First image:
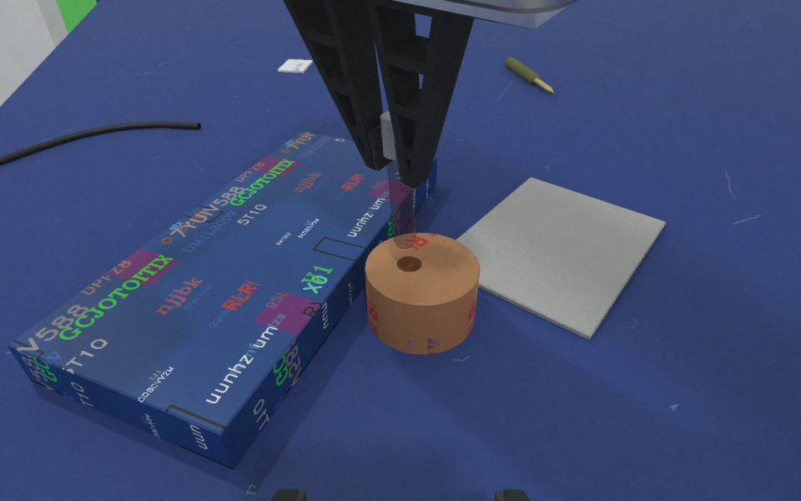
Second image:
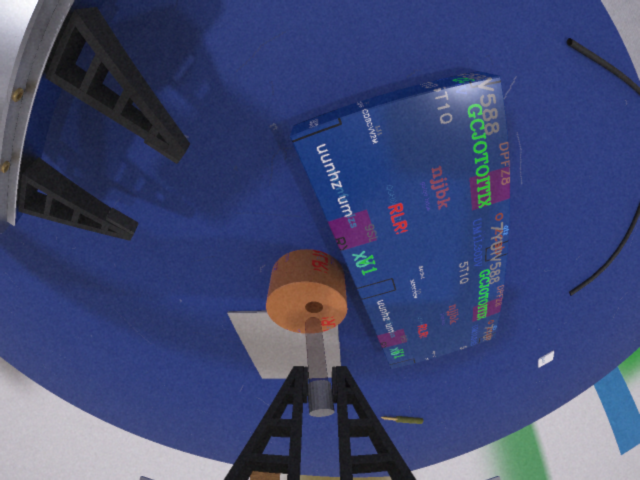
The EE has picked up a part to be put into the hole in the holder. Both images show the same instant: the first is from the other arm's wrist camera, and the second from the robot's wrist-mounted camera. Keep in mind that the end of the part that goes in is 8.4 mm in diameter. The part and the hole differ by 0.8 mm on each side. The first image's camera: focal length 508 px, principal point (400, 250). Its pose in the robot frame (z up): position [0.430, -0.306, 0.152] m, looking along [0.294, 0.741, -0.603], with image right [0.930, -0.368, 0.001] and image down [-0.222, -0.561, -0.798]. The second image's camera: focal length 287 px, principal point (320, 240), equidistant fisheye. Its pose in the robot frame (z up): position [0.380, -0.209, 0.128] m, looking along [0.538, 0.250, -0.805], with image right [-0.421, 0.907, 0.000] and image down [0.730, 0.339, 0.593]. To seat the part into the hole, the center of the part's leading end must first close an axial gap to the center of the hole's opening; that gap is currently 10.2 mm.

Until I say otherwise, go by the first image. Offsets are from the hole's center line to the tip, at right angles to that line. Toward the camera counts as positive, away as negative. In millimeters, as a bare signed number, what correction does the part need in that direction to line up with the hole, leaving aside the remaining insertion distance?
-2.6
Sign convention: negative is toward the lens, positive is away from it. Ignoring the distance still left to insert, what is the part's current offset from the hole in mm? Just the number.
-2.6
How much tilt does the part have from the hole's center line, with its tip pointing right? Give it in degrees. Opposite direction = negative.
+4
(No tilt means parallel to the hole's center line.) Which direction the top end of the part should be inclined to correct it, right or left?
It should be inclined to the right.
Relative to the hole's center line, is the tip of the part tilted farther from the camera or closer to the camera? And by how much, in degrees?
Closer, 4°
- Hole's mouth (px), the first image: (409, 263)
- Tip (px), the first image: (405, 247)
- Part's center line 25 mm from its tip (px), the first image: (401, 187)
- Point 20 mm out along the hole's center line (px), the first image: (409, 221)
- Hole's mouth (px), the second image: (314, 307)
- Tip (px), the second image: (312, 318)
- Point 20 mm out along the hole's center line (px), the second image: (313, 337)
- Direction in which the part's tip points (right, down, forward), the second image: [-0.09, -0.59, 0.80]
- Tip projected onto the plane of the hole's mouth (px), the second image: (312, 303)
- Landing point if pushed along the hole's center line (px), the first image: (405, 268)
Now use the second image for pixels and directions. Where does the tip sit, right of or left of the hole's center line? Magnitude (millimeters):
Left, 0.6 mm
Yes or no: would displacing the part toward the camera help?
No
